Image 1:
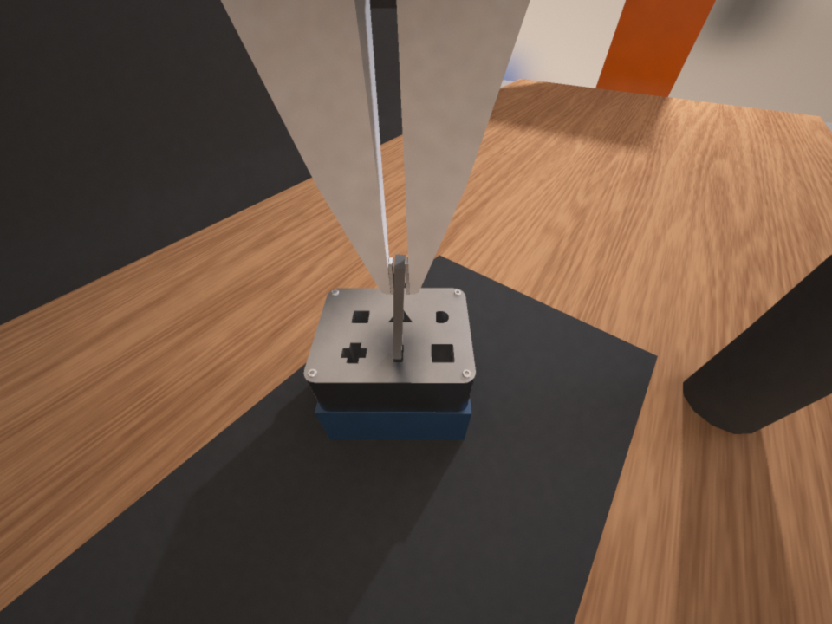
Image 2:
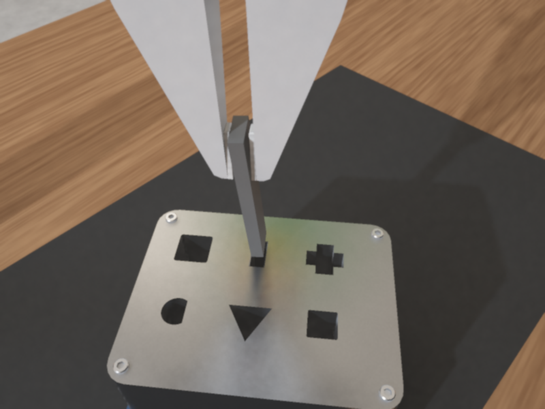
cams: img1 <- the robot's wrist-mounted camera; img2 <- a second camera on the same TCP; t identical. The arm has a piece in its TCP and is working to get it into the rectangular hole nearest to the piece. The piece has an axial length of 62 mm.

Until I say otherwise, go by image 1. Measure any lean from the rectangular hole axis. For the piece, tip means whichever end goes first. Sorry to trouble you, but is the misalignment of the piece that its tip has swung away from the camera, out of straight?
No

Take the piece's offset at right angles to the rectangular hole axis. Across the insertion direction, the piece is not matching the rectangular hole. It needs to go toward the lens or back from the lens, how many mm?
Back from the lens, 1.6 mm.

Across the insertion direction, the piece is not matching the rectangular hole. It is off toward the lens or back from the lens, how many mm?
Toward the lens, 1.6 mm.

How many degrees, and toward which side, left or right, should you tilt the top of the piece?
4 degrees, left

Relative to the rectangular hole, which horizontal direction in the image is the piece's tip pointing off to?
Left
